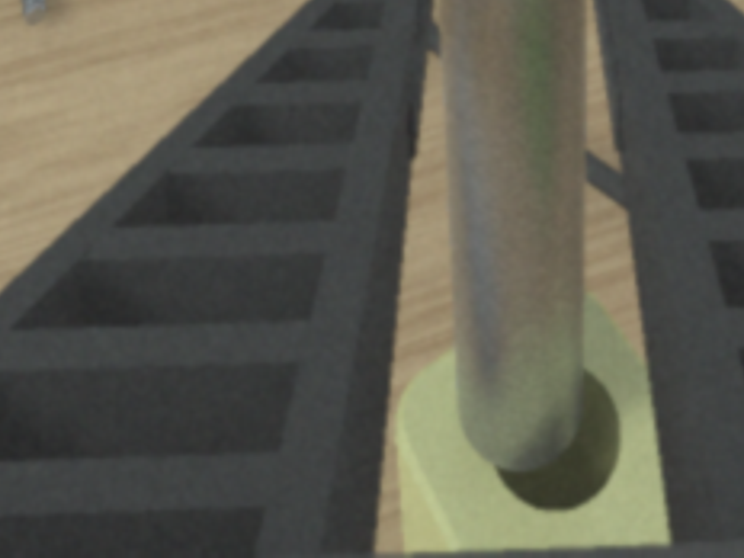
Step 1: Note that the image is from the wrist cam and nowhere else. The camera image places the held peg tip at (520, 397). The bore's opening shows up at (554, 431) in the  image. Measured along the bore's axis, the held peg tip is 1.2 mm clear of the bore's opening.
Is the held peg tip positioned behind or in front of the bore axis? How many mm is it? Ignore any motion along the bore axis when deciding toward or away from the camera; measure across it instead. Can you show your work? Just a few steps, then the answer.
Tip at (520, 397), bore at (554, 431)
Gap along the axis ≈ 1.2 mm
Pushed straight in, it lands at (520, 402)
Its miss has a component of 29.4 px away from the viewer
Scale that way ≈ 8.16 px/mm
Offset = 29.4 / 8.16 = 3.6 mm
So: behind, 3.6 mm

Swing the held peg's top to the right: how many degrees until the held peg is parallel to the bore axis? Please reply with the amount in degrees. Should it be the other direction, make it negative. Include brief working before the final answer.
Tip at (520, 397)
50 mm back along its center line: (515, 135)
If it were straight, that would be at (515, 135)
The difference has a component of 0.0 px to the left
At about 7.99 px/mm, that's 0.0 / 7.99 = 0.0 mm
Its top leans asin(0.0 / 50) = 0° that way
So: 0

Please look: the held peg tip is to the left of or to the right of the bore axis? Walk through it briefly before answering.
Tip at (520, 397), bore at (554, 431)
Gap along the axis ≈ 1.2 mm
Pushed straight in, it lands at (520, 402)
Its miss has a component of 33.9 px to the left
Scale that way ≈ 7.23 px/mm
Offset = 33.9 / 7.23 = 4.7 mm
So: left

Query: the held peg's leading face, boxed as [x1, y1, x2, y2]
[457, 330, 583, 470]

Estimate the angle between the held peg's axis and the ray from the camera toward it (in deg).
31°

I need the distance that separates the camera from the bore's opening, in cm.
21.8 cm

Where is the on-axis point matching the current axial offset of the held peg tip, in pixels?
(554, 426)
